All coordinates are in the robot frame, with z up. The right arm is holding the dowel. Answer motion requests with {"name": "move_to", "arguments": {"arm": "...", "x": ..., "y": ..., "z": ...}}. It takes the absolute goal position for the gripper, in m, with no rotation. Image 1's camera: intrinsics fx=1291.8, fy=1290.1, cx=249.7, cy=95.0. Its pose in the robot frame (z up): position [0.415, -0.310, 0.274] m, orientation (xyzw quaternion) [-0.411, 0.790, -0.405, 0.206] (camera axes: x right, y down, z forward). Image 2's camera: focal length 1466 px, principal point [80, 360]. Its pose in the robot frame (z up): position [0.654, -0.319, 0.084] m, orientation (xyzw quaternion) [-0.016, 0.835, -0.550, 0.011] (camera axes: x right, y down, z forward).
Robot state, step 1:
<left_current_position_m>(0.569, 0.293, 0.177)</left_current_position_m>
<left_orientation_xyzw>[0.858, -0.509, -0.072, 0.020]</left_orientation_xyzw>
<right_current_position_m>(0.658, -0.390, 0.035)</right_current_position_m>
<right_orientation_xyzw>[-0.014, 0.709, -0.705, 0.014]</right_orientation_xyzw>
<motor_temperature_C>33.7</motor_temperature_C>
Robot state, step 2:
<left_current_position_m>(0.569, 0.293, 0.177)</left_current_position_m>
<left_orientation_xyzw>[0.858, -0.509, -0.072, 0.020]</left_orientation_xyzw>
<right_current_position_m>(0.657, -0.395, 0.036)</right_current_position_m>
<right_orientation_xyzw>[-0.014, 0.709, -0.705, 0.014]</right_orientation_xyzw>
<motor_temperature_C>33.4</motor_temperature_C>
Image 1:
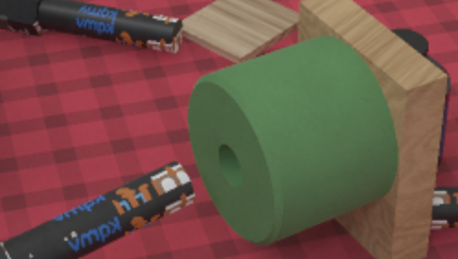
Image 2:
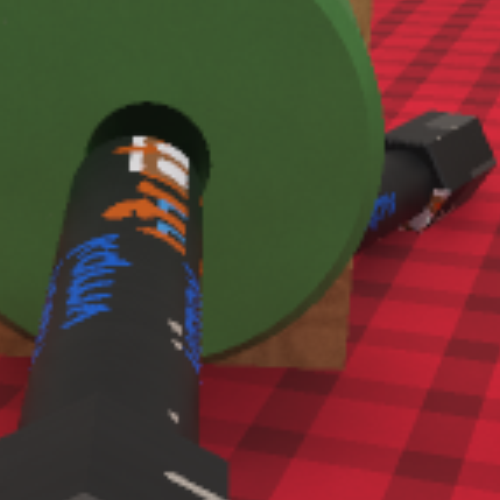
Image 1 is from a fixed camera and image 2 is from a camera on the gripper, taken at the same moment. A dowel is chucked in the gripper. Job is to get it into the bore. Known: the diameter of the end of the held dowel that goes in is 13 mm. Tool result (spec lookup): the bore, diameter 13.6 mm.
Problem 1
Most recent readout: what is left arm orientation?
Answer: [0.858, -0.509, -0.072, 0.020]

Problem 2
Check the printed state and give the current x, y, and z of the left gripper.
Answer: (0.569, 0.293, 0.177)

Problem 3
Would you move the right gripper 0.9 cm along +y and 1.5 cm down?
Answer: {"name": "move_to", "arguments": {"arm": "right", "x": 0.657, "y": -0.386, "z": 0.021}}

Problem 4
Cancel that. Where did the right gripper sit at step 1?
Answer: (0.658, -0.390, 0.035)
